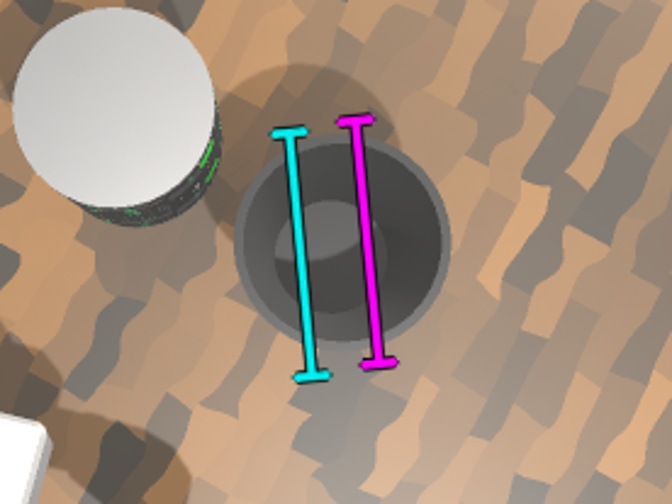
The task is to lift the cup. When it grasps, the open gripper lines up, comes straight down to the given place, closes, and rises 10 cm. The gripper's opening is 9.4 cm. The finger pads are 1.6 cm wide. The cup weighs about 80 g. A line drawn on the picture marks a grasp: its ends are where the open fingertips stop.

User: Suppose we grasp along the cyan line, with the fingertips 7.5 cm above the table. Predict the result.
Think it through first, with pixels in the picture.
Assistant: Open fingertips: [289, 132] and [312, 376]
Way in: clear.
The fingers overlap it by 3.9 cm from their tips.
Width at the pads: 7.6 cm
Once gripped, the pads press on it about 10° from head-on.
Weight: about 80 g
Center of mass: [335, 250], 1.5 cm horizontally from the middle of where it's gripped
The pads can hold that.
Answer: It's held firmly, and lifts cleanly.
